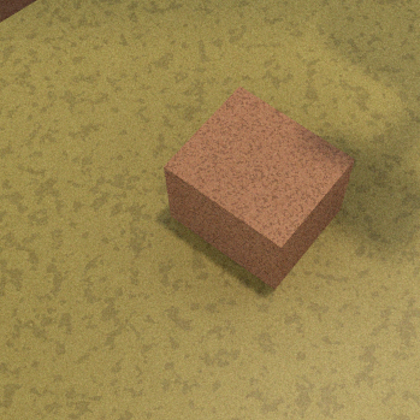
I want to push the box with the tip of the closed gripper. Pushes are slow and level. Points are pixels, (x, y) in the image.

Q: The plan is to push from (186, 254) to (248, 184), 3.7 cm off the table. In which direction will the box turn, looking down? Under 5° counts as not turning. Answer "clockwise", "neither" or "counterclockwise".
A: neither
